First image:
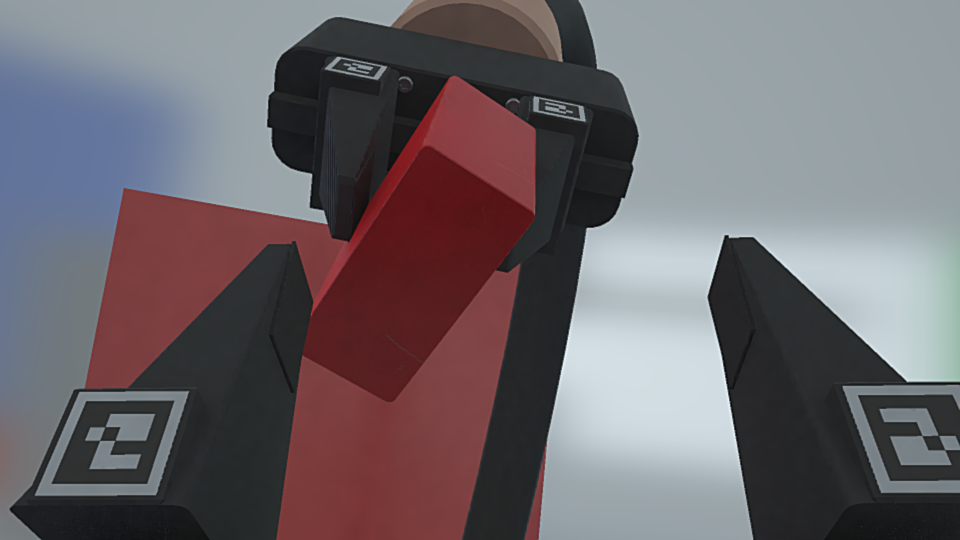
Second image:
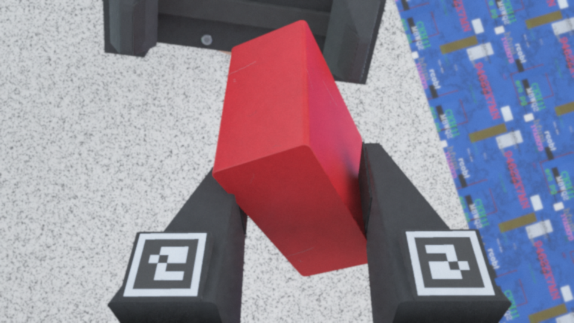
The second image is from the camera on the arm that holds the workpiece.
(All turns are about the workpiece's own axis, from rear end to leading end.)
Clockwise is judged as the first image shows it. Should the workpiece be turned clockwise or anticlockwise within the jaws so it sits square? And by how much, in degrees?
Anticlockwise, 23 degrees
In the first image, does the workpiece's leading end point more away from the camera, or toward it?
Toward
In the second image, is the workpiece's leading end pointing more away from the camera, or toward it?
Away
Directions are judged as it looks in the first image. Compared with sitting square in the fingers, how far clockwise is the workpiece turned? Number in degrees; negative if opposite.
23
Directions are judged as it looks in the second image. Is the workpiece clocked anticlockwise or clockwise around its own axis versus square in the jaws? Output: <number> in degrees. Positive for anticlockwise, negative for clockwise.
23
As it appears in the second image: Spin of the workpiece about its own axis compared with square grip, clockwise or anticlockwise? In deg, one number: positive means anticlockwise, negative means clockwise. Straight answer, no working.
23
